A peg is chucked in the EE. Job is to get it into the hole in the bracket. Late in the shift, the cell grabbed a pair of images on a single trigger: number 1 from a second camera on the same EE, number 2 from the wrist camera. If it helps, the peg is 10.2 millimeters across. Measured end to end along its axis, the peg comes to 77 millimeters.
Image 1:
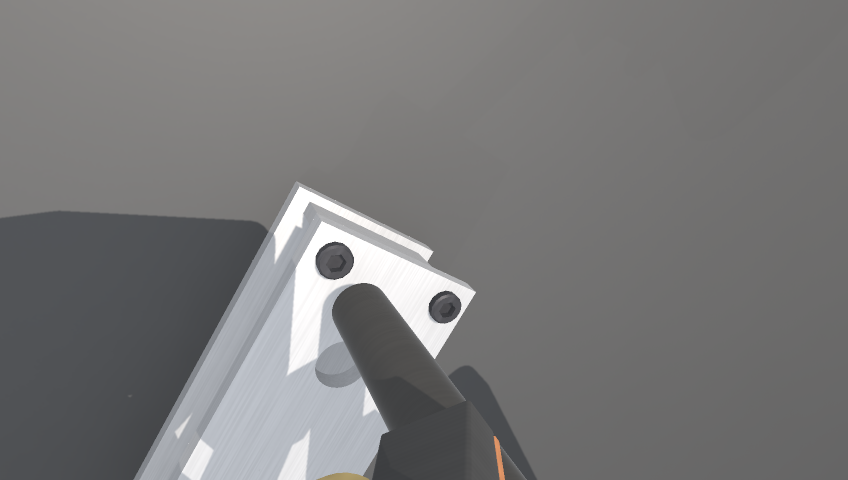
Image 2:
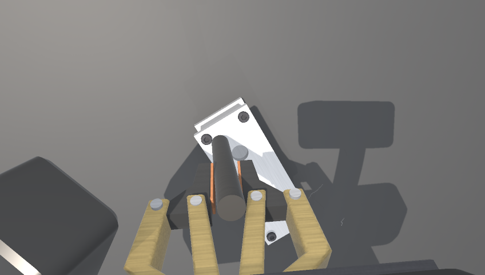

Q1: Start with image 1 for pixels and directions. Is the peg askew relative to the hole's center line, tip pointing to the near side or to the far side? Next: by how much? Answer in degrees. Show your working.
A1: Tip at (360, 309)
20 mm back along its center line: (398, 370)
If it were straight, that would be at (396, 373)
The difference has a component of 2.0 px to the near side
At about 5.33 px/mm, that's 2.0 / 5.33 = 0.4 mm
Its back end leans asin(0.4 / 20) = 1° that way, so its tip points to the far side
Answer: 1° to the far side
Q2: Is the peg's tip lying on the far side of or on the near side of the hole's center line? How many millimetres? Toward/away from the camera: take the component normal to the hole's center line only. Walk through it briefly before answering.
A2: Image 1: tip at (360, 309), hole at (342, 364)
Image 2: tip at (220, 143), hole at (240, 153)
Let g be the gap along the axis, d the offset away from image 1's camera, and s the offset to the right in image 1
s ≈ 7.5 mm
In image 1 it looks -7.6 mm out along the axis: 0.6 g + 0.8 d - 0.05 s = -7.6
In image 2 it looks -9.0 mm across the axis (right is positive): 0.89 d + 0.46 s = -9.0
Solving: g = 6.6 mm, d = -14.0 mm
Answer: 14.0 mm to the near side
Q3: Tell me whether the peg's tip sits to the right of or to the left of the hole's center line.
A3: Right
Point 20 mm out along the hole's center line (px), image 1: (370, 431)
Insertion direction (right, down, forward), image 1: [-0.38, -0.35, 0.86]
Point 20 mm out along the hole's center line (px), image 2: (244, 165)
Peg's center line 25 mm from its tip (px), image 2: (222, 157)
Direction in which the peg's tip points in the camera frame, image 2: [-0.12, -0.28, 0.95]
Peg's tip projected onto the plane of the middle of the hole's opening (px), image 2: (219, 139)
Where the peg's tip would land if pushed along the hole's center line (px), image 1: (350, 292)
